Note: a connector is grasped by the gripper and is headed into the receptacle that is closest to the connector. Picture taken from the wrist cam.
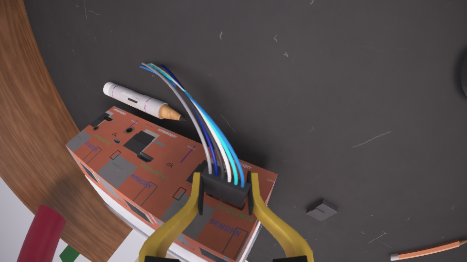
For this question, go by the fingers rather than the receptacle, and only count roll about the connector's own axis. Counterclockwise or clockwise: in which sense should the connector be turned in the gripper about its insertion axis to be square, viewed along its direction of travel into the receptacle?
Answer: Counterclockwise
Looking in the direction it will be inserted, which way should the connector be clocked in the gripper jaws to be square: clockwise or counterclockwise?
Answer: Counterclockwise
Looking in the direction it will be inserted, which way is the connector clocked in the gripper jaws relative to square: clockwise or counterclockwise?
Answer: Clockwise
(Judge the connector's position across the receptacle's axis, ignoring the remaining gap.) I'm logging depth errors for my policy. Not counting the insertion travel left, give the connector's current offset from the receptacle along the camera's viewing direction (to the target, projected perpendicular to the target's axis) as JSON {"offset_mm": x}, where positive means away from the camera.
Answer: {"offset_mm": -2}
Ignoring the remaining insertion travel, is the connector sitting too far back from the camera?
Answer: No.
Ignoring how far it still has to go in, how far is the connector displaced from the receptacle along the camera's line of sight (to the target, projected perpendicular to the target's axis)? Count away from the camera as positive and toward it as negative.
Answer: -2 mm
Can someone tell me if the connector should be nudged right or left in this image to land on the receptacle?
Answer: It should be nudged right.
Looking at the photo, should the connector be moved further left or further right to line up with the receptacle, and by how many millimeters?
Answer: Further right, 1 mm
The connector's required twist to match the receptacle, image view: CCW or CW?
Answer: CW
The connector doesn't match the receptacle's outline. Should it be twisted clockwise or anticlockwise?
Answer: clockwise
